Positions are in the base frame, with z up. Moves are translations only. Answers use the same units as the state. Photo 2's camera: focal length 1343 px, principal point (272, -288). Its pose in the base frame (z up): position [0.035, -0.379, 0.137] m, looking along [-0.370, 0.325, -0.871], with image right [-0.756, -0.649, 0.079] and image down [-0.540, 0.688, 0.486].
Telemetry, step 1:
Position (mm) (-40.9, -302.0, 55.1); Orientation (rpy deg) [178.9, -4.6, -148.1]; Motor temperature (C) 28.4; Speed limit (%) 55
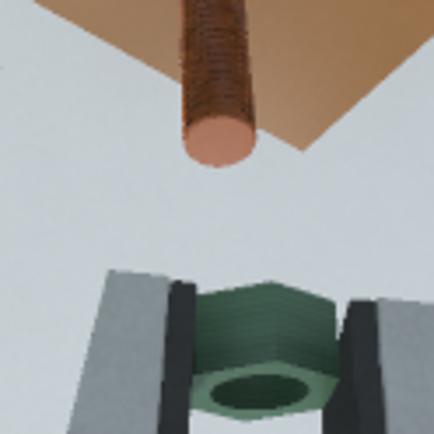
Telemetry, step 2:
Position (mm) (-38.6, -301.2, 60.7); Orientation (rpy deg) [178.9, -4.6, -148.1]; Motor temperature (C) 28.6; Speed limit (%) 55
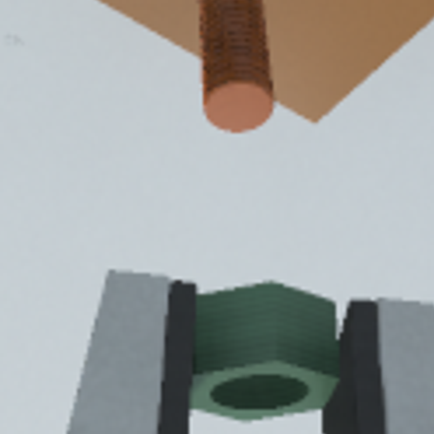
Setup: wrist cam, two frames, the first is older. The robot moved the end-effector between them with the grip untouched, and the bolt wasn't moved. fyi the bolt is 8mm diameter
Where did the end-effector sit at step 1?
(-40.9, -302.0, 55.1)
